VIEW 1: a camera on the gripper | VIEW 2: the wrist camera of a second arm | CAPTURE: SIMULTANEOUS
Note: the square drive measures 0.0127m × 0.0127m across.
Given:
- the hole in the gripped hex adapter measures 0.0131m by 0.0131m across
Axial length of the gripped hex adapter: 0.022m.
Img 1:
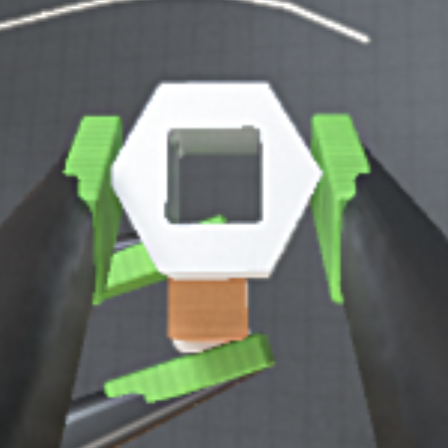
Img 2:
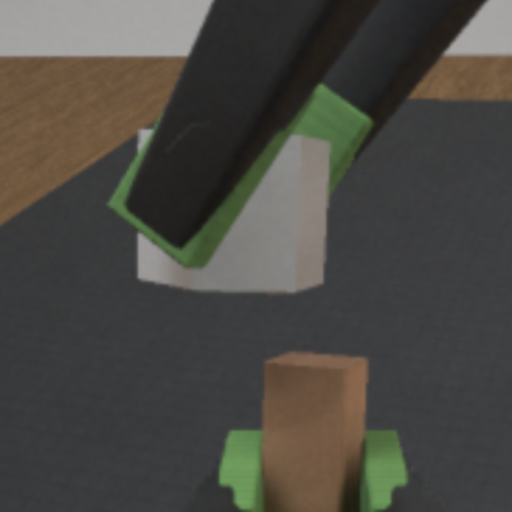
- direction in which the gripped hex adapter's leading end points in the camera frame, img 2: [-0.05, 0.98, 0.20]
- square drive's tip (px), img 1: (207,298)

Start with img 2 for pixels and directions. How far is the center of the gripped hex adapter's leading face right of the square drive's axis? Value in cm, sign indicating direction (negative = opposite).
-1.3

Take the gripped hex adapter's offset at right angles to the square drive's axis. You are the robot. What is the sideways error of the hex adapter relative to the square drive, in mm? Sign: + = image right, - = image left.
-13 mm
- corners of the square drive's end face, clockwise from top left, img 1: (169,257), (246,257), (247,339), (167,339)
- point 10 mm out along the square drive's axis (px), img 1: (207,294)

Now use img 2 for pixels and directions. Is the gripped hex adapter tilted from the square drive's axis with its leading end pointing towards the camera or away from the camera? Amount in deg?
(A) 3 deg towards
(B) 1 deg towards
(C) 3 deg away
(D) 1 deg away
C

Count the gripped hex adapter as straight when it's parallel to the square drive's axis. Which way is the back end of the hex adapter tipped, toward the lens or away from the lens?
Toward the lens
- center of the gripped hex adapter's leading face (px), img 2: (232,282)
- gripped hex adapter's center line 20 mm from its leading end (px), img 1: (214,176)
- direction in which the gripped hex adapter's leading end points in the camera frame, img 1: [0.05, 0.31, 0.95]
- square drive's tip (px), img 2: (317,360)
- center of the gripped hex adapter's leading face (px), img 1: (220,195)
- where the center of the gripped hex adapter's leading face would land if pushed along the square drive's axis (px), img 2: (230,350)

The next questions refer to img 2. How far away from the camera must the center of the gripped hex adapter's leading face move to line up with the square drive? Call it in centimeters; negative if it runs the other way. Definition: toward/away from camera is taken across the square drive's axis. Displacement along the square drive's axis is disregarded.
-0.7

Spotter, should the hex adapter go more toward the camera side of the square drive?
Yes
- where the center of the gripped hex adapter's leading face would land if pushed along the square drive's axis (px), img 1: (220,205)

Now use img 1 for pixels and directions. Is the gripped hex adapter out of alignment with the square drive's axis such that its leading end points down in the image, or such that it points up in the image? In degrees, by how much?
up, 1 deg

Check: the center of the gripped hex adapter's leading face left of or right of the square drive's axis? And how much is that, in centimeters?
right, 0.2 cm

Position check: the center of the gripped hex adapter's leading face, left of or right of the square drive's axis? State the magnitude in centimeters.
right, 0.2 cm

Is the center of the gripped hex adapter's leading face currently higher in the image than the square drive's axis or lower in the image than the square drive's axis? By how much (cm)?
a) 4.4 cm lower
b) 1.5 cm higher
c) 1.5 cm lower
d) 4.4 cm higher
b

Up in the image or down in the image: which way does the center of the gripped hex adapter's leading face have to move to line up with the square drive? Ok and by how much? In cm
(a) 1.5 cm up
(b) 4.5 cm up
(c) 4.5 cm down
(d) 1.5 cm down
d
